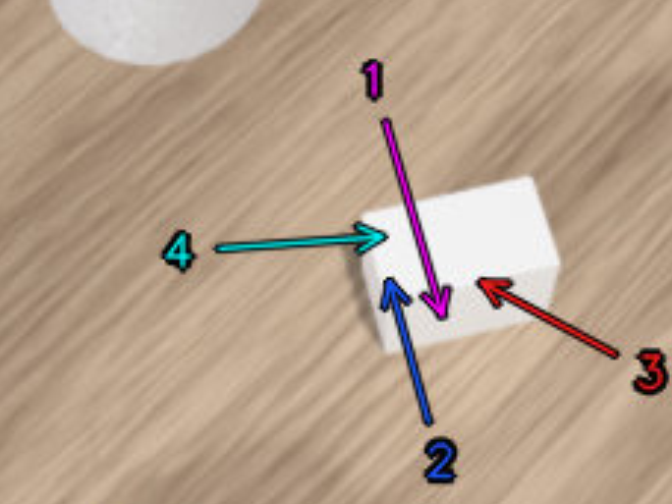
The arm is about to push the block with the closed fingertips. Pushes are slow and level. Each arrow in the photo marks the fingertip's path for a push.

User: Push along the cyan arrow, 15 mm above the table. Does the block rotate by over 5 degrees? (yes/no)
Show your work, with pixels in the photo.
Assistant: The push goes from (218, 248) to (382, 236).
In the photo, it goes mostly right.
The center of mass is at (456, 267).
The push's line passes above the center of mass.
Pushing right, above the center of mass, turns it clockwise.
Answer: yes
